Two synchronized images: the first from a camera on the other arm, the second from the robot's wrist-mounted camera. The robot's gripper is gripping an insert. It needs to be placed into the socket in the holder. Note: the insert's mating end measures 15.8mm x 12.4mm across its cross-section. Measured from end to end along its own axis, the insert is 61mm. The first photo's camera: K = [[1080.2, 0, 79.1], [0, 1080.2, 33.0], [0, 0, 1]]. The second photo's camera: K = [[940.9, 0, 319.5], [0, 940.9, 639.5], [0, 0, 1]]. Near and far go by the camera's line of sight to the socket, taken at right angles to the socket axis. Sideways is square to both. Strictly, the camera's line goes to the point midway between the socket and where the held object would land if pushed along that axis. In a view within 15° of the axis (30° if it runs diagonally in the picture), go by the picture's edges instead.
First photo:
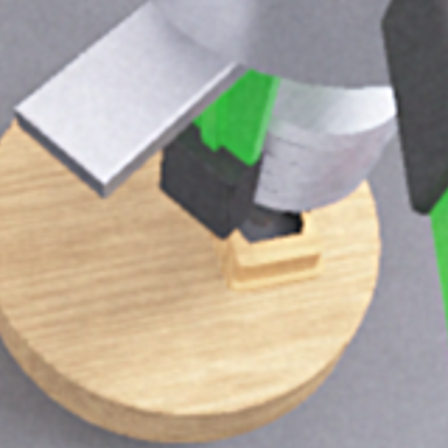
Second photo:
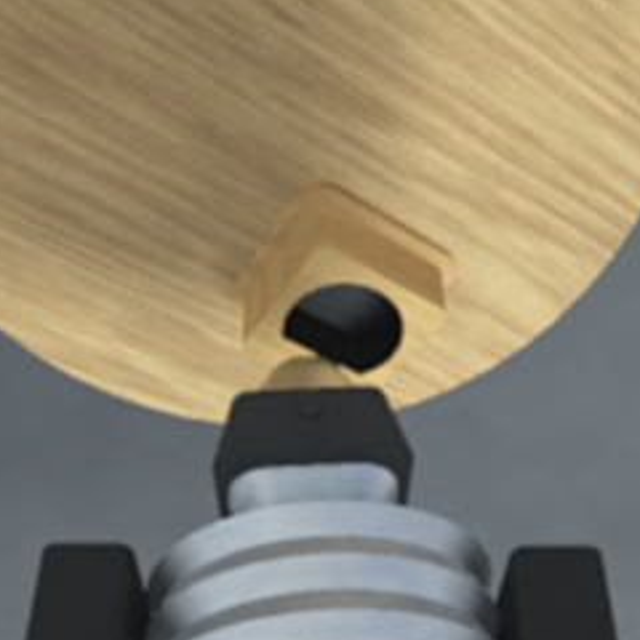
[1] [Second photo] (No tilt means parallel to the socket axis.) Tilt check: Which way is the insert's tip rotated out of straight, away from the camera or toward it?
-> The tip is rotated 3.7° toward the camera.
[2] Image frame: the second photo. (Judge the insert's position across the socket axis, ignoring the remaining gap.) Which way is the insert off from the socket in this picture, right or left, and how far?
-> Left, 5.5 mm
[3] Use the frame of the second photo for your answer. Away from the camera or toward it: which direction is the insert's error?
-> Toward the camera.
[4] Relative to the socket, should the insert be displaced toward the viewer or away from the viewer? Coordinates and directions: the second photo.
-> Away from the viewer
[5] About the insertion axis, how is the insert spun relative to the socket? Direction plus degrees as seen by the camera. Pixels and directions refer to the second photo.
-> CCW 33.5°
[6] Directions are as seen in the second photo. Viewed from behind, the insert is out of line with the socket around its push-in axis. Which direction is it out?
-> Counterclockwise
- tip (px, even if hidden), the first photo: (252, 199)
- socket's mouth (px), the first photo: (269, 220)
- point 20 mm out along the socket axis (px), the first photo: (282, 180)
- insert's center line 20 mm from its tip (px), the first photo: (271, 158)
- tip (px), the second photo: (305, 382)
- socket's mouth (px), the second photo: (343, 333)
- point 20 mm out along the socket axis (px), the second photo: (347, 437)
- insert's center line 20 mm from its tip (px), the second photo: (313, 504)
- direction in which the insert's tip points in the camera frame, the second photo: [-0.06, -0.90, 0.43]
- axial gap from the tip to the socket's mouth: 13.2 mm
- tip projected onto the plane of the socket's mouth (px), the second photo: (304, 314)
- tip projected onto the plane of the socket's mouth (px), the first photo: (245, 225)
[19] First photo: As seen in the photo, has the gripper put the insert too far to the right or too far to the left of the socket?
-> It has put it too far to the left.
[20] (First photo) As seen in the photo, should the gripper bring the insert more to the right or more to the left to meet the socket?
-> It should bring it more to the right.
